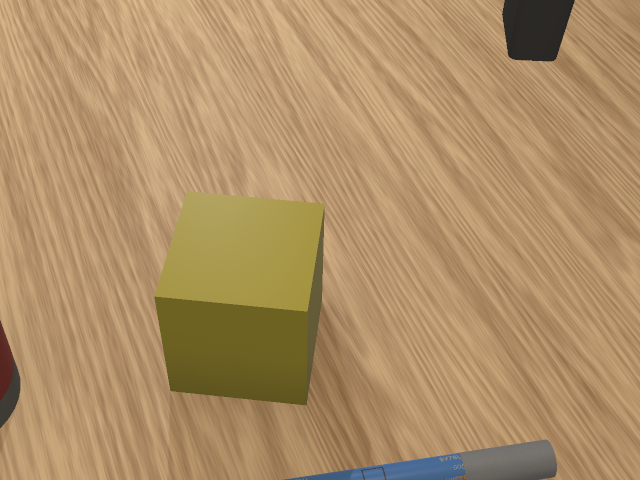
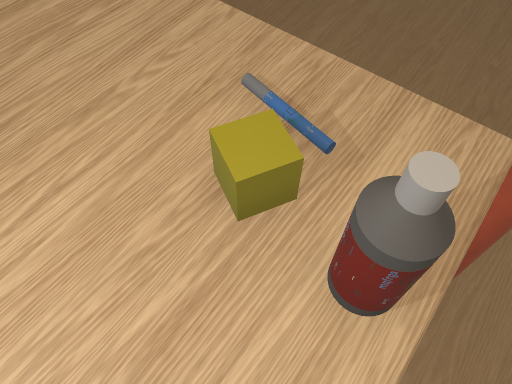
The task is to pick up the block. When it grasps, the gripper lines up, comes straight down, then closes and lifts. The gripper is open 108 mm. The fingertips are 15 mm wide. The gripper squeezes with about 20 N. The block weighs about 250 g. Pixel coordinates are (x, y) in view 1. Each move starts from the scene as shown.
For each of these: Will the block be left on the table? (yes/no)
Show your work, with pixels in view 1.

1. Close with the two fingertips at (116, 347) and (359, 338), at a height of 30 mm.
Way in: clear.
The fingers overlap it by 38 mm from their tips.
Width at the pads: 66 mm
Once gripped, the pads press on it about 5° from head-on.
Weight: about 250 g
Center of mass: (246, 298), 25 mm horizontally from the middle of where it's gripped
The pads can hold that.
Answer: no

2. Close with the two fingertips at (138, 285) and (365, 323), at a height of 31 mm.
Way in: clear.
The fingers overlap it by 37 mm from their tips.
Width at the pads: 64 mm
Once gripped, the pads press on it about 5° from head-on.
Weight: about 250 g
Center of mass: (246, 298), 1 mm horizontally from the middle of where it's gripped
The pads can hold that.
Answer: no

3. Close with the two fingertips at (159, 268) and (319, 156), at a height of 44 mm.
Way in: clear.
The fingers overlap it by 24 mm from their tips.
They meet a corner or a slope.
That's too steep for friction to hold.
Answer: yes

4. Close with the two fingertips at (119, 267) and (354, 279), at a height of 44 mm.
Way in: clear.
The fingers overlap it by 24 mm from their tips.
Width at the pads: 64 mm
Once gripped, the pads press on it head-on.
Weight: about 250 g
Center of mass: (246, 298), 6 mm horizontally from the middle of where it's gripped
The pads can hold that.
Answer: no

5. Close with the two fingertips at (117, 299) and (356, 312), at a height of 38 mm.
Way in: clear.
The fingers overlap it by 30 mm from their tips.
Width at the pads: 64 mm
Once gripped, the pads press on it head-on.
Weight: about 250 g
Center of mass: (246, 298), 8 mm horizontally from the middle of where it's gripped
The pads can hold that.
Answer: no

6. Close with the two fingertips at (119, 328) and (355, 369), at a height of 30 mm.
Way in: clear.
The fingers overlap it by 38 mm from their tips.
Width at the pads: 64 mm
Once gripped, the pads press on it head-on.
Weight: about 250 g
Center of mass: (246, 298), 29 mm horizontally from the middle of where it's gripped
The pads can hold that.
Answer: no

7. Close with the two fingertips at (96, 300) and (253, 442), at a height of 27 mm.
Way in: clear.
The fingers overlap it by 41 mm from their tips.
They meet a corner or a slope.
That's too steep for friction to hold.
Answer: yes

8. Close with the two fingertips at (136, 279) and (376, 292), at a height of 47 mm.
Way in: clear.
The fingers overlap it by 21 mm from their tips.
Width at the pads: 64 mm
Once gripped, the pads press on it head-on.
Weight: about 250 g
Center of mass: (246, 298), 4 mm horizontally from the middle of where it's gripped
The pads can hold that.
Answer: no
